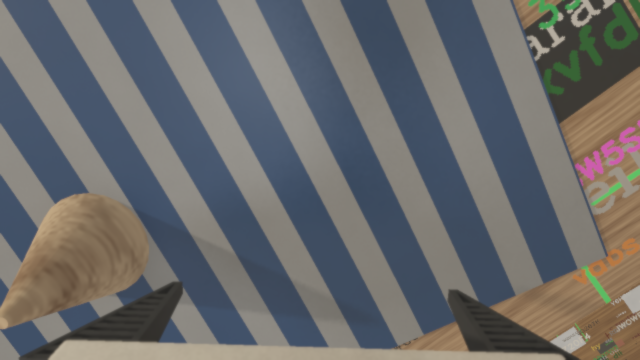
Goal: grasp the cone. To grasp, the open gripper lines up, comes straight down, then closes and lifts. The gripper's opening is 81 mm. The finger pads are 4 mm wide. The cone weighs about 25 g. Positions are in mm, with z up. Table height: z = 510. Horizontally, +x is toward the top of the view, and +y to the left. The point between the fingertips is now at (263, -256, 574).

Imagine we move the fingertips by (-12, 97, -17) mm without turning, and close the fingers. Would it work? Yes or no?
Yes

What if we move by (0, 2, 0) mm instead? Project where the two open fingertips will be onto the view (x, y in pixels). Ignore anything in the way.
(174, 287) and (439, 295)

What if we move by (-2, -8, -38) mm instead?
(233, 244) and (444, 250)
